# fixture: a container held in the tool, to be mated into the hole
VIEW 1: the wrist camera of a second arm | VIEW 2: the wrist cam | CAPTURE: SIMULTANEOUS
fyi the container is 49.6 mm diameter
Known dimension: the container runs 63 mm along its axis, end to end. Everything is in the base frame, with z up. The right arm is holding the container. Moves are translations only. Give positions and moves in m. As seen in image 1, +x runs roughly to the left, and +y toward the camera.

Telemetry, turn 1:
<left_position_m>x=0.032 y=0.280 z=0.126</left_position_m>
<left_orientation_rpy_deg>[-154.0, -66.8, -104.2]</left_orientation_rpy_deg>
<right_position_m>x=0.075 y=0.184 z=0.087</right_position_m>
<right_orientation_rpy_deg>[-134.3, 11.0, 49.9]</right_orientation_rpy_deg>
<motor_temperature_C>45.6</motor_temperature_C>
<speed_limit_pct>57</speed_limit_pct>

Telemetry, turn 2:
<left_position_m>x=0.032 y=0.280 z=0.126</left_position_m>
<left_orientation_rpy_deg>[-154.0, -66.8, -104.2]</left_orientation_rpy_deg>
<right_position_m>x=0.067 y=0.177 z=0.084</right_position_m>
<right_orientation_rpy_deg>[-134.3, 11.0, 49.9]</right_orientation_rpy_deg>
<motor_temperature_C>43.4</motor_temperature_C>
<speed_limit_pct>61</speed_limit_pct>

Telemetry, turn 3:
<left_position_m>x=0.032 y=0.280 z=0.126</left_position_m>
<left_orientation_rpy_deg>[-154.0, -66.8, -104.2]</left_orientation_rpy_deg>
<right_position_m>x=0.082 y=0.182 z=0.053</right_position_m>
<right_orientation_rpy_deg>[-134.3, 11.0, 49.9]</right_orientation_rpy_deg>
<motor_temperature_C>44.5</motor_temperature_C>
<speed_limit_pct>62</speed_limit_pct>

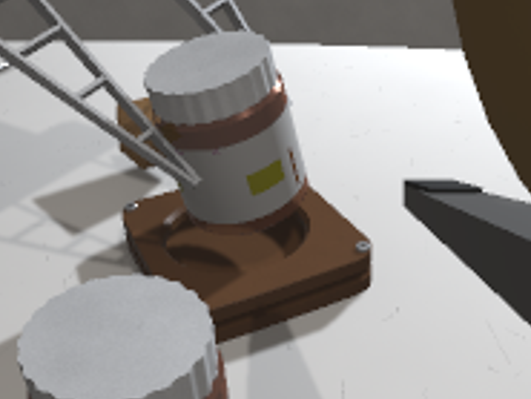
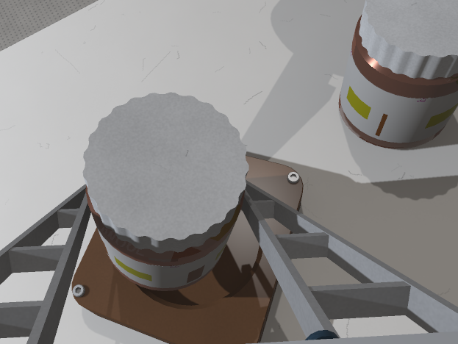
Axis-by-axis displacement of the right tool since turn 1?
x=0.007 y=-0.002 z=-0.034
